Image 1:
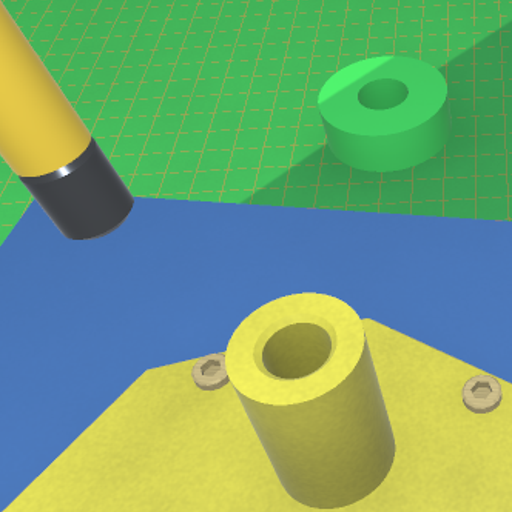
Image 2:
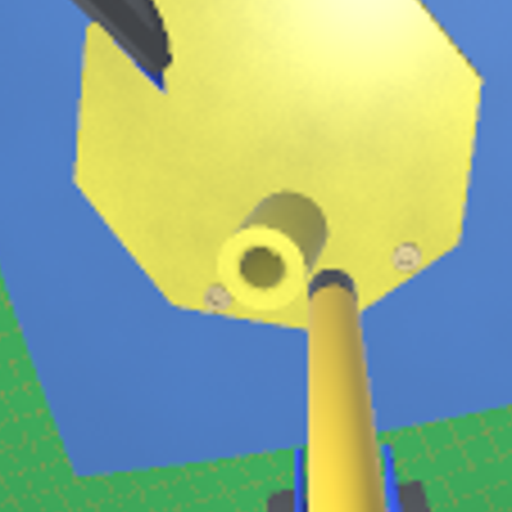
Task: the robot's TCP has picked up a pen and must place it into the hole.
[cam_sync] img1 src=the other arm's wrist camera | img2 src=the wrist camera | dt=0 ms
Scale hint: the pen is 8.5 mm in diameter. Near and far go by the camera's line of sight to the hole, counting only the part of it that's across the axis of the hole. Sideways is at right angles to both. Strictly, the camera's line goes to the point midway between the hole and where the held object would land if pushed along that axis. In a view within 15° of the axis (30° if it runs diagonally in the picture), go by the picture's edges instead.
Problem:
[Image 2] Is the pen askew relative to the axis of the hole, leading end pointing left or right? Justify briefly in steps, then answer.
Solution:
Leading end at (331, 289)
50 mm back along its center line: (340, 409)
If it were straight, that would be at (274, 411)
The difference has a component of 55.4 px right
At about 7.42 px/mm, that's 55.4 / 7.42 = 7.5 mm
Its rear end leans asin(7.5 / 50) = 9° that way, so its leading end points left
=> Left
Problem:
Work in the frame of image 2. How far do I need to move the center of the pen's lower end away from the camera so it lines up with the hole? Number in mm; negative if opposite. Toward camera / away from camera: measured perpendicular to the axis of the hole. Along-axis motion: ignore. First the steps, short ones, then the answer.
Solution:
Image 2: leading end at (331, 289), hole at (261, 269)
Image 1: leading end at (102, 220), hole at (295, 346)
Let g be the gap along the axis, d the offset away from image 2's camera, and s the offset to the right in image 2
s ≈ 13.4 mm
In image 2 it looks -3.9 mm out along the axis: 0.39 g + 0.92 d - 0.07 s = -3.9
In image 1 it looks 21.8 mm out along the axis: 0.63 g + 0.17 d + 0.75 s = 21.8
Solving: g = 22.0 mm, d = -12.6 mm
=> +12.6
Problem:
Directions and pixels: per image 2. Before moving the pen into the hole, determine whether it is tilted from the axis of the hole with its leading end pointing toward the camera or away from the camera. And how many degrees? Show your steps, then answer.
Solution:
Leading end at (331, 289)
50 mm back along its center line: (340, 409)
If it were straight, that would be at (274, 411)
The difference has a component of 29.7 px toward the camera
At about 6.43 px/mm, that's 29.7 / 6.43 = 4.6 mm
Its rear end leans asin(4.6 / 50) = 5° that way, so its leading end points away from the camera
=> Away, 5°
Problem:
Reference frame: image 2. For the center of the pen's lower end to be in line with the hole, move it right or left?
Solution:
Left
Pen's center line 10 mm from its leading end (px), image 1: (54, 153)
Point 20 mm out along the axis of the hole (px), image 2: (237, 303)
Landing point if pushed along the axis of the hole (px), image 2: (348, 252)
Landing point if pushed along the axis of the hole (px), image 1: (164, 333)
